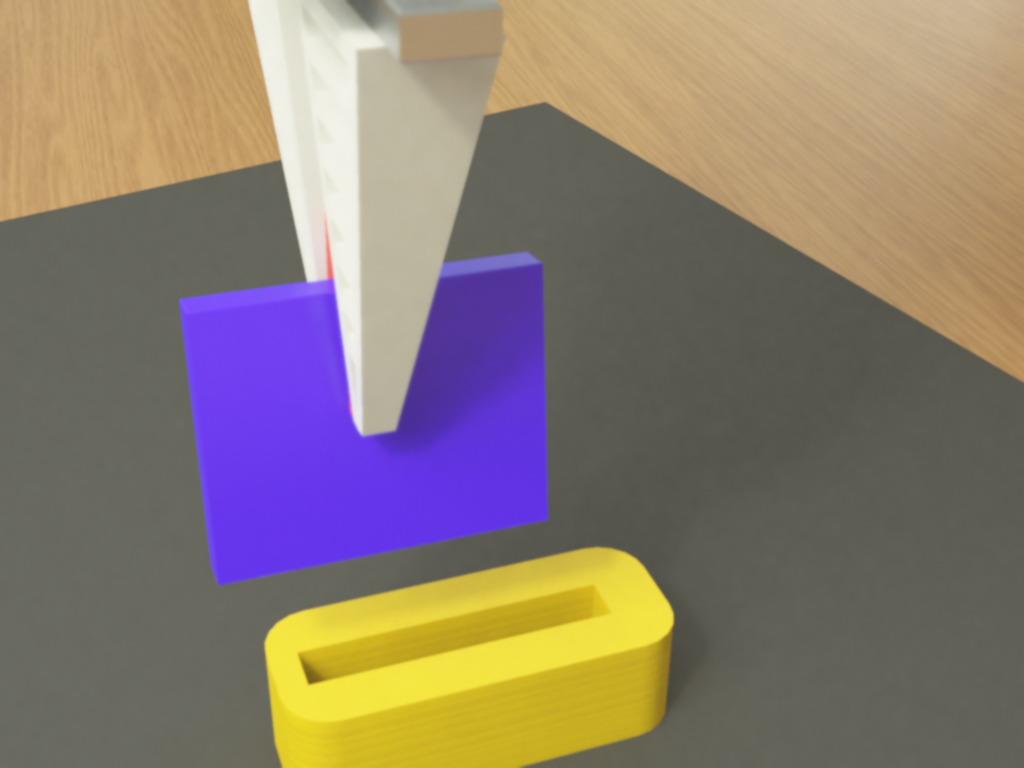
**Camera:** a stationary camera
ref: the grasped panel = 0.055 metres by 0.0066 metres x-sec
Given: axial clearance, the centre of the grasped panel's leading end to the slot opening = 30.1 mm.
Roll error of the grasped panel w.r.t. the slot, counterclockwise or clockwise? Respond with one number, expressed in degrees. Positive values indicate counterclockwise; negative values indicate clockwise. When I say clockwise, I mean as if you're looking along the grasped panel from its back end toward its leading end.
1
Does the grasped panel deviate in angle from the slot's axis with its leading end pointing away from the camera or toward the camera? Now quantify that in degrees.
toward, 9°
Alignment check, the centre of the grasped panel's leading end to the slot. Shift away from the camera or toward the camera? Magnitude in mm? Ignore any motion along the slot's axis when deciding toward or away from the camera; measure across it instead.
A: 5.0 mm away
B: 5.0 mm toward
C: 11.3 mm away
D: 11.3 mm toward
C
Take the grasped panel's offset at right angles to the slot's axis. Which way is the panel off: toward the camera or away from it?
Toward the camera, 11.3 mm.
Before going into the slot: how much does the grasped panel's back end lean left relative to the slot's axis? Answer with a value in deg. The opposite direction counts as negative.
1
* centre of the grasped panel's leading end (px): [383, 542]
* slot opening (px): [457, 632]
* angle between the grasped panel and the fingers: 9°
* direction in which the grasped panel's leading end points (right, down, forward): [0.03, 0.92, 0.39]
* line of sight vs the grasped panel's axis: 61°
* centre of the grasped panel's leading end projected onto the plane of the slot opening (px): [389, 679]
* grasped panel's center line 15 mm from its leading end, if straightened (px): [380, 468]
